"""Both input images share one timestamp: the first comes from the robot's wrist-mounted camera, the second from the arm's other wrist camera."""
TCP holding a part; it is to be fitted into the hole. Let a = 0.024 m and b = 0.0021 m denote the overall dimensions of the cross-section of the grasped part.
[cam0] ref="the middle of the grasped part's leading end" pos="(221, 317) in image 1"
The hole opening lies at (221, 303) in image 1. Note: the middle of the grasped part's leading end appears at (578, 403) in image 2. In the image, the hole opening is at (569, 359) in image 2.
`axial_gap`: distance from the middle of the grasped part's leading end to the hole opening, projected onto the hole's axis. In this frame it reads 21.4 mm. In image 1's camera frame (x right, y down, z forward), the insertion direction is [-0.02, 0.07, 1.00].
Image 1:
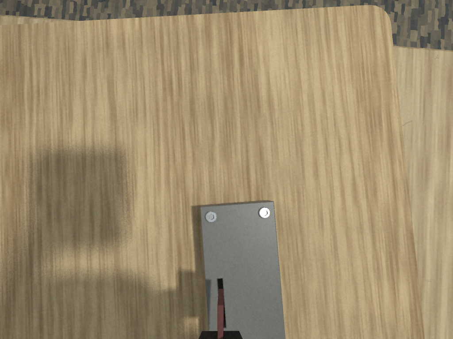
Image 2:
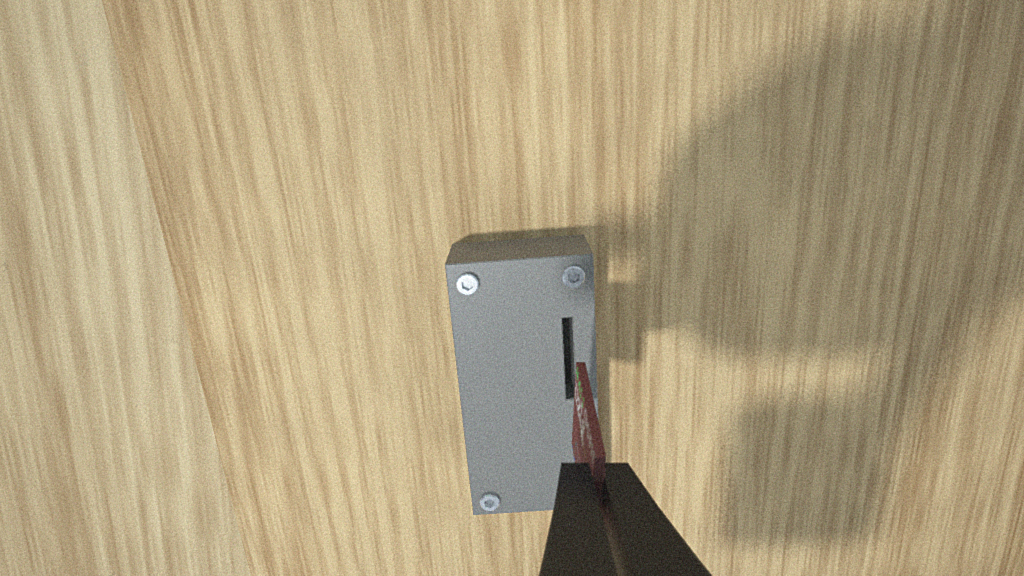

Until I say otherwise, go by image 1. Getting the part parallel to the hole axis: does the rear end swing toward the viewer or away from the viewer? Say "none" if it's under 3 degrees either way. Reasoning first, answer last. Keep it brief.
If it were straight, the part would be seen about 21° from end-on
It's seen about 14° from end-on
Its rear end leans 21 - 14 = 7° toward the viewer, so its leading end points away from the viewer
So: Away
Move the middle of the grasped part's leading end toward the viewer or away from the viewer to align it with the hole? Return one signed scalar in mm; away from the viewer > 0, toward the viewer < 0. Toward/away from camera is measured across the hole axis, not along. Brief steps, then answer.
Image 1: leading end at (221, 317), hole at (221, 303)
Image 2: leading end at (578, 403), hole at (569, 359)
Let g be the gap along the axis, d the offset away from image 1's camera, and s the offset to the right in image 1
s ≈ -0.2 mm
In image 1 it looks 5.6 mm out along the axis: 0.33 g + 0.94 d = 5.6
In image 2 it looks 10.7 mm out along the axis: 0.44 g - 0.87 d - 0.21 s = 10.7
Solving: g = 21.3 mm, d = -1.5 mm
So: 1.5
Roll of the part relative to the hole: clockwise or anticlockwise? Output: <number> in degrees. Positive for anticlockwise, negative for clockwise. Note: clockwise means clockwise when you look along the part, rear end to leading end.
-4
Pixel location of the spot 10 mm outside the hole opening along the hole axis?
(221, 310)
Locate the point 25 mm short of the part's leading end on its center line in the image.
(220, 335)
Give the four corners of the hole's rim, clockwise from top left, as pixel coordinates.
(217, 279), (222, 278), (226, 328), (220, 328)
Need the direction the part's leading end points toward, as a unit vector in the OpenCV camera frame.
[-0.01, 0.20, 0.98]
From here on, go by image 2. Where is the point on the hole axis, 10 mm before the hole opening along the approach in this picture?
(572, 376)
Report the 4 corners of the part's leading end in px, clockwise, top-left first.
(576, 361), (585, 361), (579, 442), (571, 442)
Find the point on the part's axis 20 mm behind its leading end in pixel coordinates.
(588, 461)
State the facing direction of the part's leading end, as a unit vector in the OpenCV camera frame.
[-0.01, -0.44, 0.90]
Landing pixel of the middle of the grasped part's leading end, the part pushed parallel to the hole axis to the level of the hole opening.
(569, 364)
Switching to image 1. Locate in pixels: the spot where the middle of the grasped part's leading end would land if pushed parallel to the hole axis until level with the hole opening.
(221, 300)
